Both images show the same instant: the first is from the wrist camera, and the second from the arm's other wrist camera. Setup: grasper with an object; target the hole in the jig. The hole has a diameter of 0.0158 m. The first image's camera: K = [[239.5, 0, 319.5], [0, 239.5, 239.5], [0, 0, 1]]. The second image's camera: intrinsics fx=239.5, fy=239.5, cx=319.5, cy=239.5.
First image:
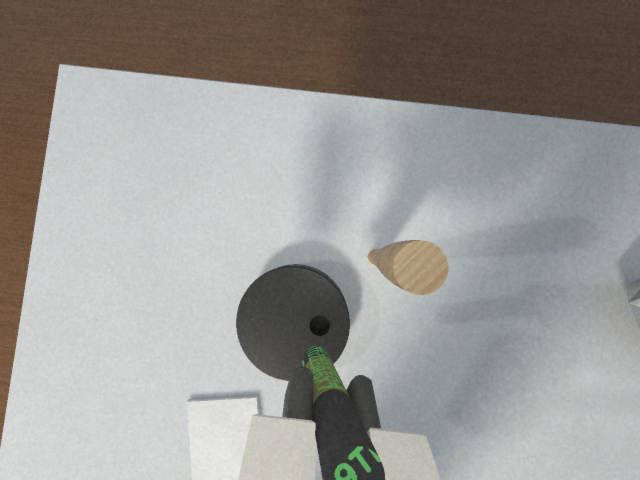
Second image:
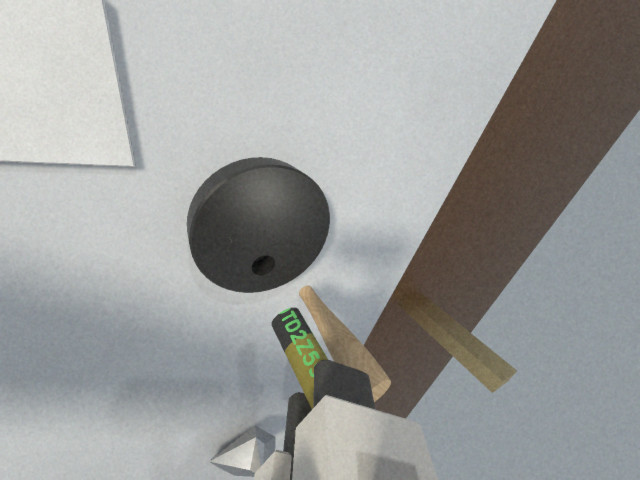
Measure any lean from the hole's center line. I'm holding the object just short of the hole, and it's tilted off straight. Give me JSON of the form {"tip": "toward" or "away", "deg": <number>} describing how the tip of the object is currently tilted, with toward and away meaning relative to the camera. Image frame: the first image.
{"tip": "away", "deg": 7}
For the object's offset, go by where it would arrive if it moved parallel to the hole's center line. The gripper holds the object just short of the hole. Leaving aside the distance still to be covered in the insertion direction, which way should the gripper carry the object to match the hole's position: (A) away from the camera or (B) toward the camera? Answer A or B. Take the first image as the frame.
B
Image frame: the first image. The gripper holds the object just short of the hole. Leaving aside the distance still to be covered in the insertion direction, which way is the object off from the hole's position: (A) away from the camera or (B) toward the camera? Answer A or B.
A
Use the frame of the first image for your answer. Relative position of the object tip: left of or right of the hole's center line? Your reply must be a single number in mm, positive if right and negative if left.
0
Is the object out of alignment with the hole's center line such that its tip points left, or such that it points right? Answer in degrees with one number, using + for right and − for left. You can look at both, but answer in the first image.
-9
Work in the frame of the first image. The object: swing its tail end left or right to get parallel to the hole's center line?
left
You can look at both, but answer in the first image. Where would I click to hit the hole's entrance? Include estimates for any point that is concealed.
(319,325)
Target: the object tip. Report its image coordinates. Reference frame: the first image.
(316,360)
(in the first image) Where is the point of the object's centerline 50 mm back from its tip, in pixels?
(332,411)
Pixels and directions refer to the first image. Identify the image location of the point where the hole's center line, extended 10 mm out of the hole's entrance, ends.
(319,330)
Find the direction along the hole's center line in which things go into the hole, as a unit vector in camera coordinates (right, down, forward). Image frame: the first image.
[0.03, 0.02, 1.00]
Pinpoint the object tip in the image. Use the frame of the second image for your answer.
(285,317)
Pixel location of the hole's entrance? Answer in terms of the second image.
(263,265)
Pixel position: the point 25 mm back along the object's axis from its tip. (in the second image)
(310,363)
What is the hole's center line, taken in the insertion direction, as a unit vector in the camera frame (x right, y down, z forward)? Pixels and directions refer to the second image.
[-0.48, -0.48, 0.73]
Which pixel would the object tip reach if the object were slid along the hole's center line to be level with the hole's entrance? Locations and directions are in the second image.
(258,265)
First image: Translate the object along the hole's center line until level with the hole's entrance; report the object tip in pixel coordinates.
(319,330)
